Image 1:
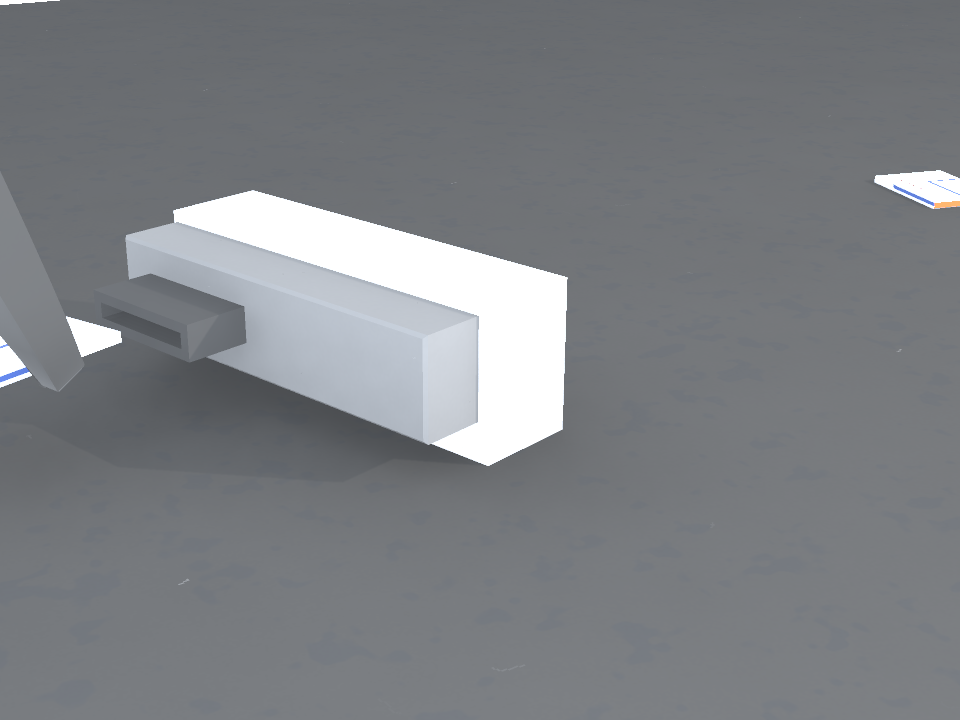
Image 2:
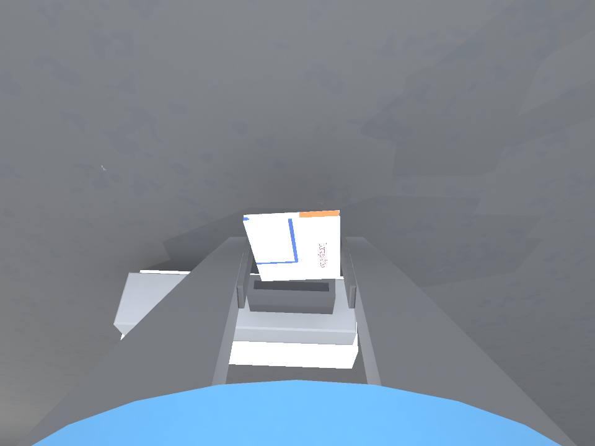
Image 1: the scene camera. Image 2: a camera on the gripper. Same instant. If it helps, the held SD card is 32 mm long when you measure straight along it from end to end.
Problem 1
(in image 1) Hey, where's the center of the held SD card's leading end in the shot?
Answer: (79, 324)
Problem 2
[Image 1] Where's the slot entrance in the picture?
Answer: (140, 325)
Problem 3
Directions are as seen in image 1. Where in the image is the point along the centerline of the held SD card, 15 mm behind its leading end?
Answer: (12, 348)
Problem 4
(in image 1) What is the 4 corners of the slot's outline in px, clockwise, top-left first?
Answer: (100, 302), (180, 333), (181, 349), (102, 317)
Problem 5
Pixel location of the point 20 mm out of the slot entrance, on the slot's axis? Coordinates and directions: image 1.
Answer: (49, 353)
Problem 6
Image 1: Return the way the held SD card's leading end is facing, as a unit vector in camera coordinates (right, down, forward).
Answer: [0.59, -0.30, 0.75]
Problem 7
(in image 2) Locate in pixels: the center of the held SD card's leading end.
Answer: (300, 276)
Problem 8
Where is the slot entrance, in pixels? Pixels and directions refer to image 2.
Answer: (291, 285)
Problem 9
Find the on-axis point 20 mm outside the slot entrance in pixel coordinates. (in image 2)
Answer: (290, 255)
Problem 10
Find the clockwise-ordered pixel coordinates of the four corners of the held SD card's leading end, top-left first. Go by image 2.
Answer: (262, 275), (339, 272), (339, 278), (262, 281)
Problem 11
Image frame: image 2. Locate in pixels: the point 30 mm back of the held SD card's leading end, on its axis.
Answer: (291, 220)
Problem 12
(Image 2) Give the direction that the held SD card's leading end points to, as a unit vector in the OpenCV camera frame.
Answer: [0.08, 0.58, 0.81]
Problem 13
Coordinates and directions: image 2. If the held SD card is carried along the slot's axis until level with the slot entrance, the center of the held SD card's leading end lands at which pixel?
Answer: (300, 292)
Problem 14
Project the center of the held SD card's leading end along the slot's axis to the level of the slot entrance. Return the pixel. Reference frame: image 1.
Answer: (129, 309)
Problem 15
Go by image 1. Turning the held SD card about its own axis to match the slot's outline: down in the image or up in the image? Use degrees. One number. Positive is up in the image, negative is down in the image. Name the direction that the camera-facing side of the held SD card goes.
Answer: -2
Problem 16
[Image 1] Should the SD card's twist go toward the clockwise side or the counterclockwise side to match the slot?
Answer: clockwise
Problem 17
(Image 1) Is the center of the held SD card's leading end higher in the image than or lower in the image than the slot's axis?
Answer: Higher
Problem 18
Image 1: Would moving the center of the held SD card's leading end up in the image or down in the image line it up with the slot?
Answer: Down
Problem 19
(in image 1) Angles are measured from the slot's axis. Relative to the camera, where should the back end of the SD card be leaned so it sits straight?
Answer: Away from the camera
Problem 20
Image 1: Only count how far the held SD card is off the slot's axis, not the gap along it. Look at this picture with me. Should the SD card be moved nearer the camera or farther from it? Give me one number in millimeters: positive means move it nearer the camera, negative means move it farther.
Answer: +1.9 mm
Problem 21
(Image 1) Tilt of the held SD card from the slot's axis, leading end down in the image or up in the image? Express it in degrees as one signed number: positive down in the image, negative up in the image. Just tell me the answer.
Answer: -2
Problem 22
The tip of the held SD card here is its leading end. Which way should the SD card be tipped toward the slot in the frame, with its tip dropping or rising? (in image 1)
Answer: dropping
